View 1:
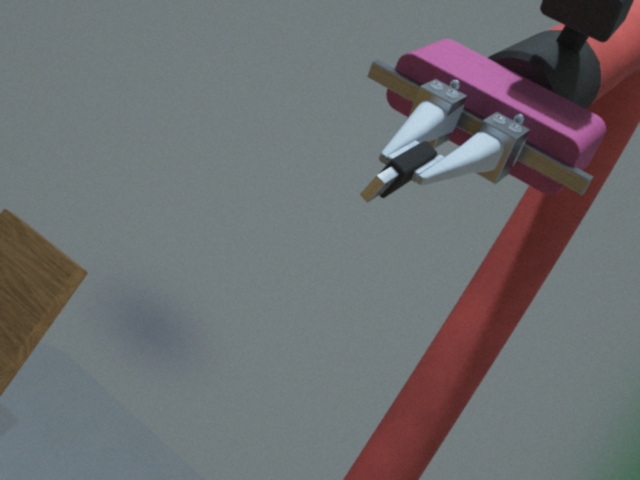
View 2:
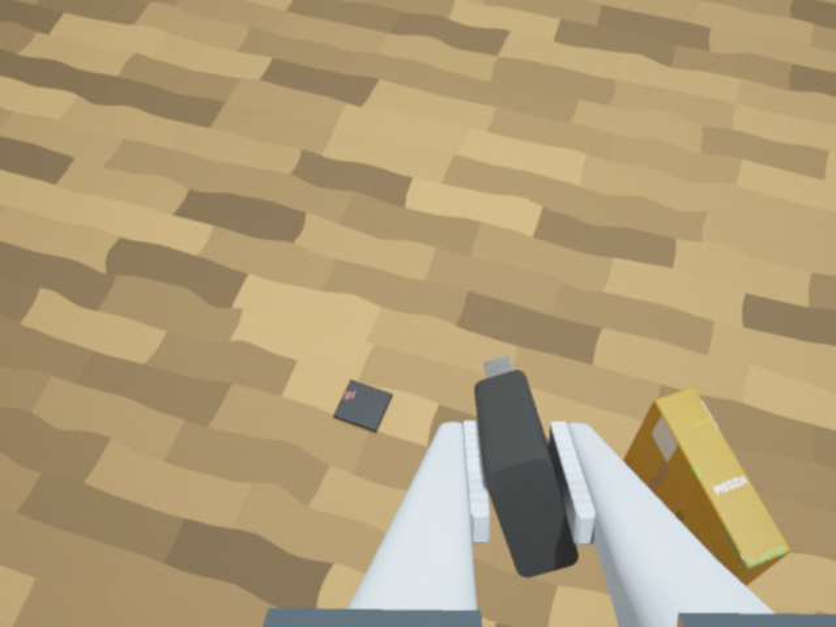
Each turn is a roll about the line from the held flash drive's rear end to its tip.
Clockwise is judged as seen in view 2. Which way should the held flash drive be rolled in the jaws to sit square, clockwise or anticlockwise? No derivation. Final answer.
Clockwise

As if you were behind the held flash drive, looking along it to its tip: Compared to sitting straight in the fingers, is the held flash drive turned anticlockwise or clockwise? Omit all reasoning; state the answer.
Anticlockwise

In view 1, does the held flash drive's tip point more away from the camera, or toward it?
Toward

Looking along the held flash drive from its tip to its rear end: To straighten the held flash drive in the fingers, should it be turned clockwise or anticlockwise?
Anticlockwise
